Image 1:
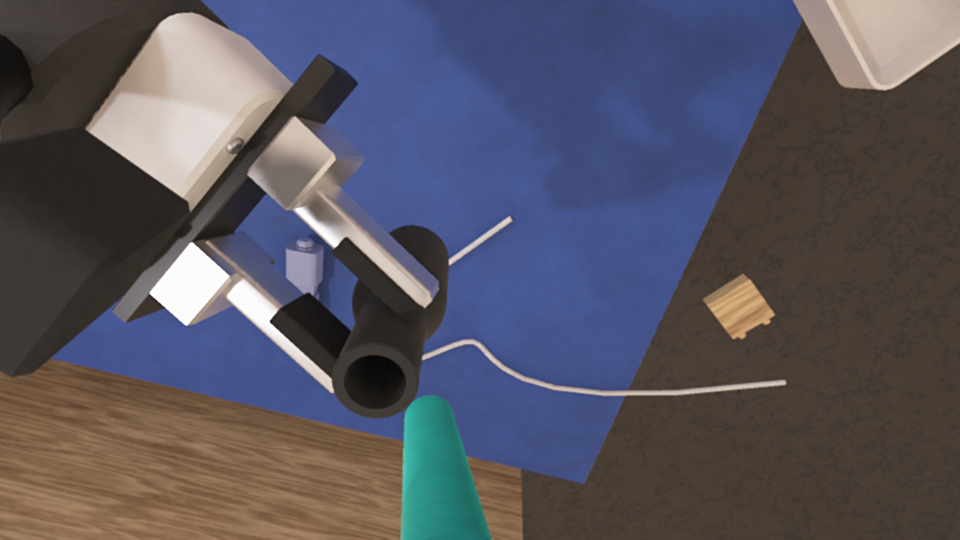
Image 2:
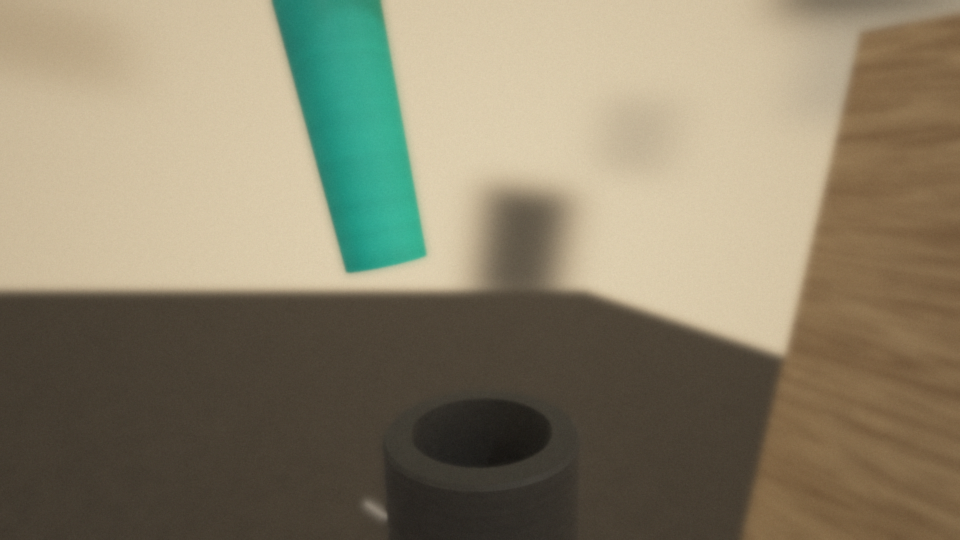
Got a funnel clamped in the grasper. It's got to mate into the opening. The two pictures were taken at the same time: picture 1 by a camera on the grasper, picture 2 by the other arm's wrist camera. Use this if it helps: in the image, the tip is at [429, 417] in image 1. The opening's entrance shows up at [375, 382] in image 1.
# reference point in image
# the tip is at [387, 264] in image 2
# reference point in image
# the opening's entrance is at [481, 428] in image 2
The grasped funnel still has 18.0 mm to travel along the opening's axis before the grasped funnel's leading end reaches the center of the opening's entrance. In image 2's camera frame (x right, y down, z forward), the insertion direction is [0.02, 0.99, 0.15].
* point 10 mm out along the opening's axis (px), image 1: [368, 405]
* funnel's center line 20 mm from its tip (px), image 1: [436, 472]
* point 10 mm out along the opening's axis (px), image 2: [479, 343]
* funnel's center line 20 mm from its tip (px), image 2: [351, 106]
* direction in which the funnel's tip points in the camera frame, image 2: [0.19, 0.97, 0.13]
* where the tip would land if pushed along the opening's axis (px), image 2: [394, 396]
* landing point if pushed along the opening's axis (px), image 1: [432, 375]
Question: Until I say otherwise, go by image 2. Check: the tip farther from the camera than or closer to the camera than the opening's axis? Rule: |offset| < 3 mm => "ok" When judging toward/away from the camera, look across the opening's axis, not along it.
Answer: farther
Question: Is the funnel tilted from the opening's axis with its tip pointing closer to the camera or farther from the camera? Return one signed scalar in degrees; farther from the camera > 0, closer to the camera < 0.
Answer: -2
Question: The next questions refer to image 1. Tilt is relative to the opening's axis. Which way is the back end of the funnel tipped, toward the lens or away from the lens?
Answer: Toward the lens
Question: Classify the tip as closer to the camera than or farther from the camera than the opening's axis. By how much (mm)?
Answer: 4.9 mm closer
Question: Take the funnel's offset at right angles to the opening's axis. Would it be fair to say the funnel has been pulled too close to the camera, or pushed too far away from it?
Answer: pulled
